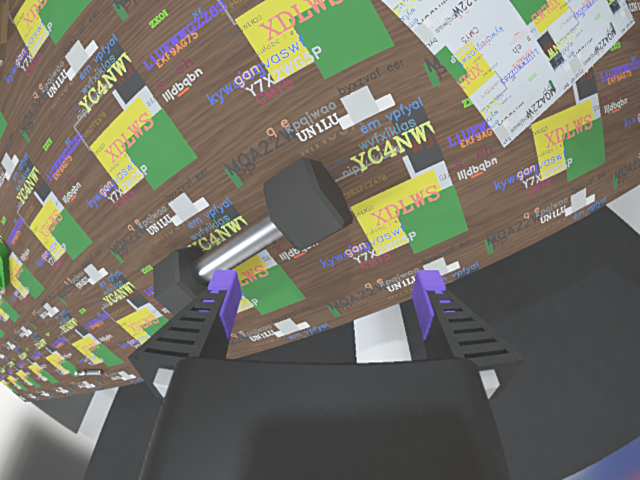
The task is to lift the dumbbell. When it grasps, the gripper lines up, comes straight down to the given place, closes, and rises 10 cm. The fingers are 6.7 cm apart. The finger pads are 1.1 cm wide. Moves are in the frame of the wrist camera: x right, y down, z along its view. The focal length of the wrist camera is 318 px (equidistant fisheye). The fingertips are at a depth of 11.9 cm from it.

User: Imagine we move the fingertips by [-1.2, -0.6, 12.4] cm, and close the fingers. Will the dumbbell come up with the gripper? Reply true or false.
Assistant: false

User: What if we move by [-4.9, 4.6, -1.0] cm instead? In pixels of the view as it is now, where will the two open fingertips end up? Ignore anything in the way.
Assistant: [133, 385] and [286, 405]

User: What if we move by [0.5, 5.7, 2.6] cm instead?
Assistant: [267, 388] and [401, 388]

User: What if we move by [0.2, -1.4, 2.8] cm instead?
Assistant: [257, 245] and [400, 245]

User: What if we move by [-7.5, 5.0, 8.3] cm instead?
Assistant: [171, 334] and [261, 341]
